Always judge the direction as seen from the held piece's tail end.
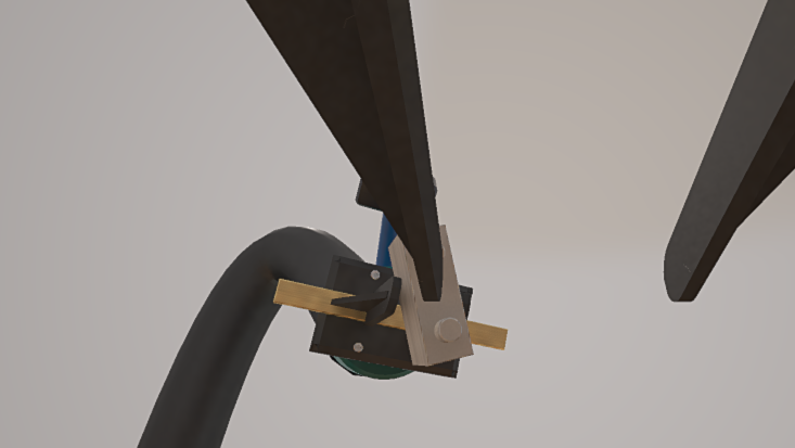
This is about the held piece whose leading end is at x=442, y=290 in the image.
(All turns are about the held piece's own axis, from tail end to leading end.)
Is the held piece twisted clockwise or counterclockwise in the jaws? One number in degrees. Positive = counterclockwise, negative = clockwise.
-24
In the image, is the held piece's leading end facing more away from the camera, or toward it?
Toward
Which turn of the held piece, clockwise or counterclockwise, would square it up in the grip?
Counterclockwise
